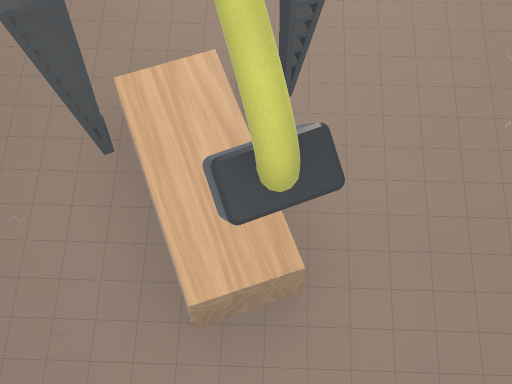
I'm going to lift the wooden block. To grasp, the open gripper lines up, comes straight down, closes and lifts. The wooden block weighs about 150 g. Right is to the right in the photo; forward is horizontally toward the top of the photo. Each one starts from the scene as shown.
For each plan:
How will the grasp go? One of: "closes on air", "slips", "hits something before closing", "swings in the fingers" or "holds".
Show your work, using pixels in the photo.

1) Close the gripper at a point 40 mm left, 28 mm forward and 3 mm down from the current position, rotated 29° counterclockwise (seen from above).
Open fingertips: [63, 133] and [183, 27]
Their height above the table: 29 mm
Way in: clear.
The fingers overlap it by 2 mm from their tips.
They meet a corner or a slope.
That's too steep for friction to hold.
Answer: slips

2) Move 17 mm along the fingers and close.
Open fingertips: [117, 162] and [278, 111]
Their height above the table: 15 mm
Way in: clear.
The fingers overlap it by 17 mm from their tips.
Width at the pads: 57 mm
Once gripped, the pads press on it head-on.
Weight: about 150 g
Center of mass: [204, 181], 28 mm horizontally from the middle of where it's gripped
The pads can hold that.
Answer: holds
